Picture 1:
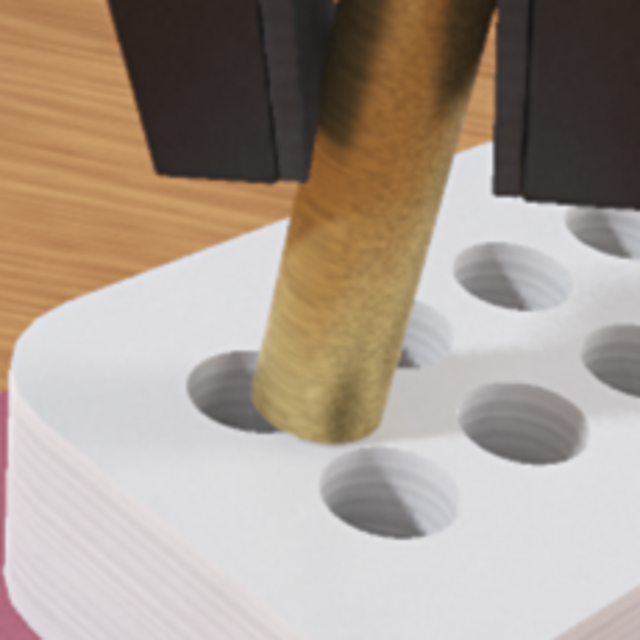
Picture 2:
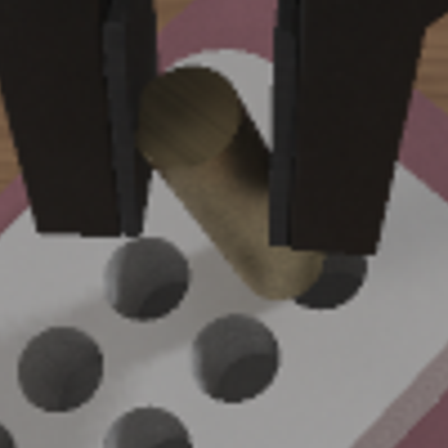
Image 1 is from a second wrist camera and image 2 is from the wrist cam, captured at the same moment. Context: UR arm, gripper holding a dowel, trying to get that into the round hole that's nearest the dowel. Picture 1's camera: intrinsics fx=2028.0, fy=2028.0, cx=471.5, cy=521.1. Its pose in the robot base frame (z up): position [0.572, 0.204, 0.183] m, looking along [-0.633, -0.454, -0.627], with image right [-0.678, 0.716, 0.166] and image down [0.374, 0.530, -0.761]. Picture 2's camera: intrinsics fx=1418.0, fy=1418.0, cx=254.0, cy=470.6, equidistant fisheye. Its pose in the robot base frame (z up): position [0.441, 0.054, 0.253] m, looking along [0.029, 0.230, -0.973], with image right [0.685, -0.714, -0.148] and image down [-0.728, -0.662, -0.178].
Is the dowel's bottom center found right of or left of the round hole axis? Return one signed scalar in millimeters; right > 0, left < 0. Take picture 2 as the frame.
-4.6
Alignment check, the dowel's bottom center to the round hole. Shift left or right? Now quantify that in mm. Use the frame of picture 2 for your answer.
right, 4.6 mm
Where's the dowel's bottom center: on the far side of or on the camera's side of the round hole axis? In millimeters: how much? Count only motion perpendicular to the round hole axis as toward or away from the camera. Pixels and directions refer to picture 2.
far side, 2.7 mm
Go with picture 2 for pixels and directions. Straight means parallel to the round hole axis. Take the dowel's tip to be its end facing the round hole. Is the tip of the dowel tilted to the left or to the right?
The tip is tilted to the right.
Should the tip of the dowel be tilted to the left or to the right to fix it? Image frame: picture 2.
The tip should be tilted to the left.
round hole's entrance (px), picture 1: [256, 390]
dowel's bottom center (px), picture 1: [317, 401]
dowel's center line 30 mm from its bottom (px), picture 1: [395, 89]
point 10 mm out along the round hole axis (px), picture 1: [268, 293]
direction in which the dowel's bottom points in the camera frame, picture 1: [-0.24, 0.75, 0.62]
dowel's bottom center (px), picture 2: [280, 258]
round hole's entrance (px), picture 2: [321, 266]
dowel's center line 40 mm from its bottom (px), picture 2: [200, 138]
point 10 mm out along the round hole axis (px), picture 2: [313, 240]
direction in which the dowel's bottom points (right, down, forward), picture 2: [0.23, 0.17, 0.96]
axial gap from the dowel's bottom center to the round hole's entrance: 0.6 mm
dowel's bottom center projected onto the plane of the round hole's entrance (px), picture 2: [281, 260]
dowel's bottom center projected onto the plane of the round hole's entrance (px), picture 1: [317, 406]
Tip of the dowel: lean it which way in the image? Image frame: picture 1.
Right
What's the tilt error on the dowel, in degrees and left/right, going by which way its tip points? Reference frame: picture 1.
4° left
